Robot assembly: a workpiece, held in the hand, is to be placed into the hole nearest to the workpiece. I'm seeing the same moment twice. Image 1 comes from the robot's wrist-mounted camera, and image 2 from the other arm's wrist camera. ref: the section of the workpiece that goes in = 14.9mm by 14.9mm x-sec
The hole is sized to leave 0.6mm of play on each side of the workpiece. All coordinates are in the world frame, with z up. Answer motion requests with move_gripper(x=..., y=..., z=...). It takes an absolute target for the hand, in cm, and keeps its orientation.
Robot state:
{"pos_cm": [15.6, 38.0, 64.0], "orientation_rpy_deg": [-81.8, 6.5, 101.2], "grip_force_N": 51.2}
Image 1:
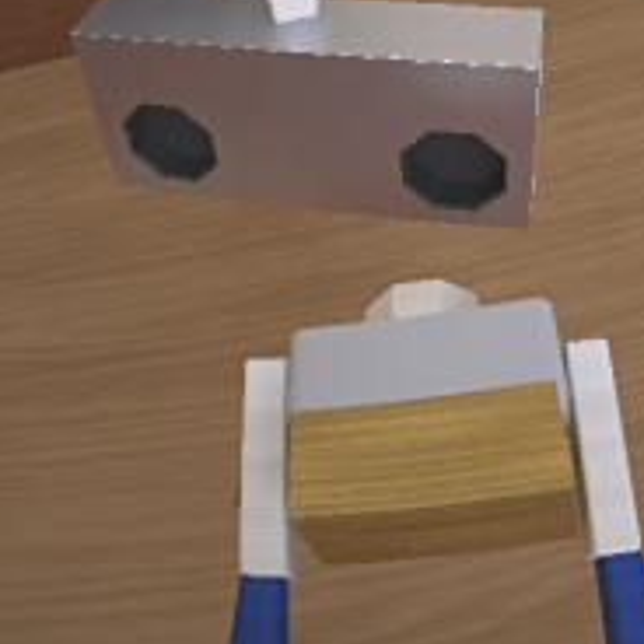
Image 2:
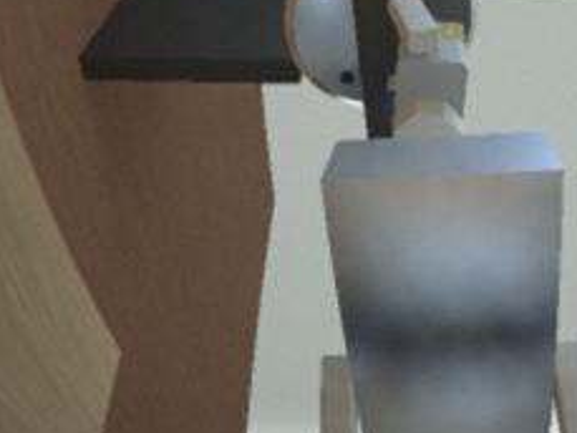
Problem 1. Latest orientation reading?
[-81.8, 6.5, 101.2]
